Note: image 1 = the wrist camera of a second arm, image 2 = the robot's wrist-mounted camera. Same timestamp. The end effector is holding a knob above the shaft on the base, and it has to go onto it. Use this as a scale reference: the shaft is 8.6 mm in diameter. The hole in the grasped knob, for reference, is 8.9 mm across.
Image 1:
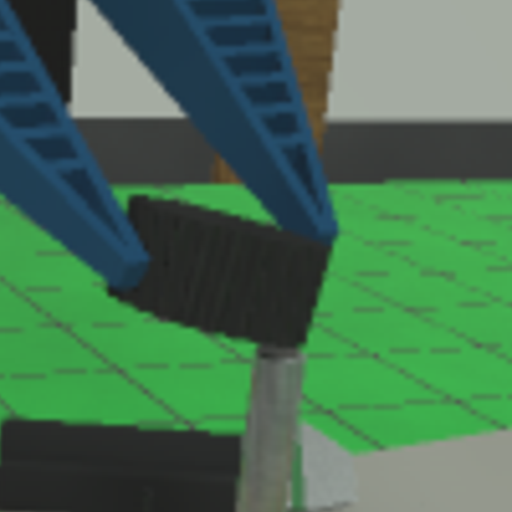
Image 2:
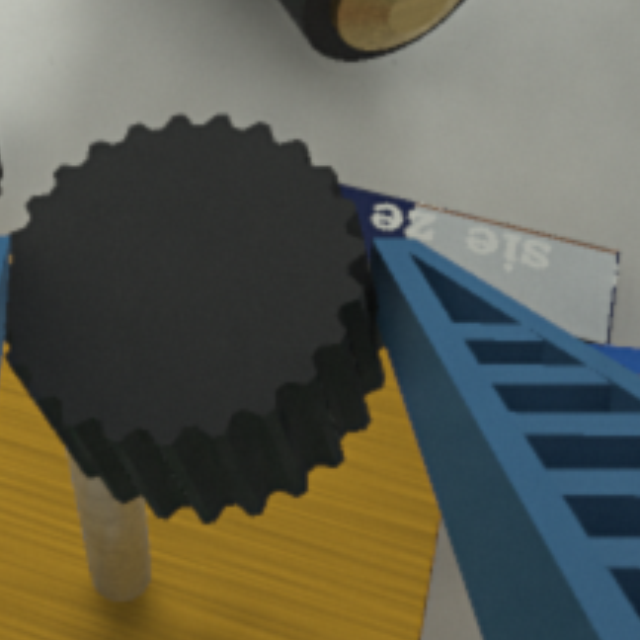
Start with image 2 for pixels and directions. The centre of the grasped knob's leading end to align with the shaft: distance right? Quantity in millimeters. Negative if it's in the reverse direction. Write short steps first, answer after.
Leading end at (211, 351), shaft at (86, 339)
Gap along the axis ≈ 5.6 mm
Pushed straight on, it lands at (212, 379)
Its miss has a component of 121.7 px right
Scale that way ≈ 9.8 px/mm
Offset = 121.7 / 9.8 = 12.4 mm
Answer: -12.4
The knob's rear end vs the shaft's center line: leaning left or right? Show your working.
Leading end at (211, 351)
10 mm back along its center line: (188, 299)
If it were straight, that would be at (211, 296)
The difference has a component of 22.9 px left
At about 10.91 px/mm, that's 22.9 / 10.91 = 2.1 mm
Its rear end leans asin(2.1 / 10) = 12° that way, so its leading end points right
Answer: Left
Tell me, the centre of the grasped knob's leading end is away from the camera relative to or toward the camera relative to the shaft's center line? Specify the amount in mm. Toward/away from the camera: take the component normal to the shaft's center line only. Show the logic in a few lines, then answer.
Image 2: leading end at (211, 351), shaft at (86, 339)
Image 1: leading end at (204, 316), shaft at (280, 350)
Let g be the gap along the axis, d the offset away from image 2's camera, and s the offset to the right in image 2
s ≈ 12.4 mm
In image 2 it looks -3.0 mm out along the axis: 0.5 g + 0.86 d - 0.08 s = -3.0
In image 1 it looks 4.0 mm out along the axis: 0.96 g - 0.21 d - 0.2 s = 4.0
Solving: g = 5.5 mm, d = -5.6 mm
Answer: 5.6 mm toward
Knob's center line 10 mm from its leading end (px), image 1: (220, 257)
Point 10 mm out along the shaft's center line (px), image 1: (287, 292)
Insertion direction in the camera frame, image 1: [-0.07, 0.95, 0.30]
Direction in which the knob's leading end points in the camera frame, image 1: [-0.25, 0.95, 0.18]
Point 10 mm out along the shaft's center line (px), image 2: (78, 287)
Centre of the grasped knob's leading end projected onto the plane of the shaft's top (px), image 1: (201, 349)
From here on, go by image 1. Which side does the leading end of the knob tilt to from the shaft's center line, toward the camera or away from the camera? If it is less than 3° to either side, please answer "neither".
Toward
